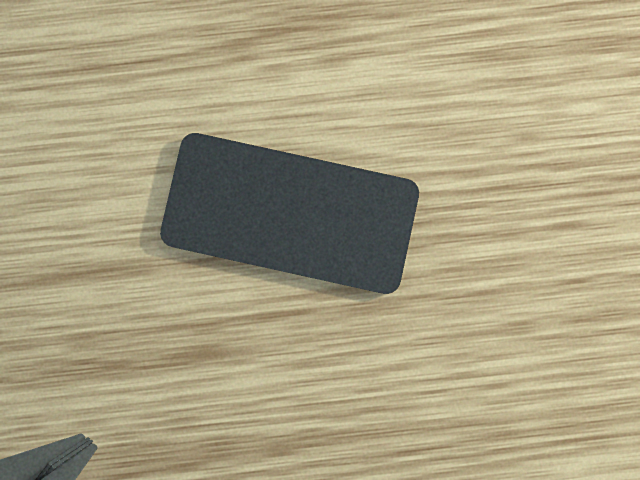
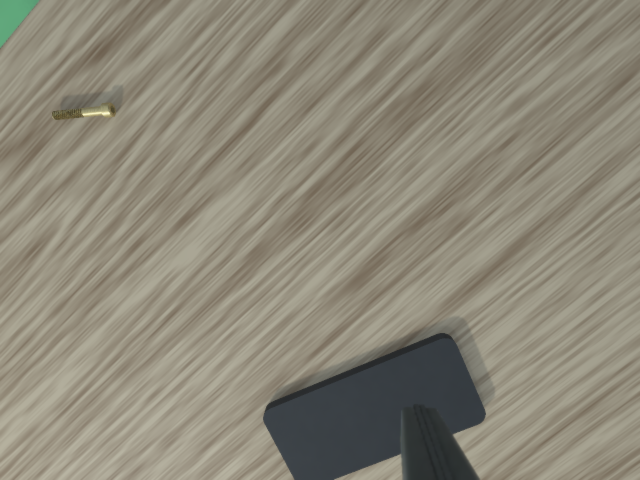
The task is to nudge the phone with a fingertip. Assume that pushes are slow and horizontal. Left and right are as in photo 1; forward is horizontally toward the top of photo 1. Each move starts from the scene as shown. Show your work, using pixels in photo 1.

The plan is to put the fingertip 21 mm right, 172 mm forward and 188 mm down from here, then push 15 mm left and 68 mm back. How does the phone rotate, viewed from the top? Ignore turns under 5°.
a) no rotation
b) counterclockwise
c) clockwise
Center of mass: [290, 213]
Path: [219, 105] to [195, 212]
Looking along the push, its line passes 58 mm right of the center of mass.
Pushing on the right turns it counterclockwise.
Answer: b

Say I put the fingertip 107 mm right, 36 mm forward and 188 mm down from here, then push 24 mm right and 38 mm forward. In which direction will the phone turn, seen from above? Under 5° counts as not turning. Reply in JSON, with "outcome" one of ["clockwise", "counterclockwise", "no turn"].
Center of mass: [290, 213]
Path: [356, 321] to [394, 260]
Looking along the push, its line passes 71 mm right of the center of mass.
Pushing on the right turns it counterclockwise.
Answer: {"outcome": "counterclockwise"}

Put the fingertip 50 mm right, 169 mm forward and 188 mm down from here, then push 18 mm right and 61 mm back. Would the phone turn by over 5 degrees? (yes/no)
Center of mass: [290, 213]
Path: [265, 110] to [293, 206]
Looking along the push, its line passes 3 mm left of the center of mass.
That leaves almost no lever to turn it.
Answer: no
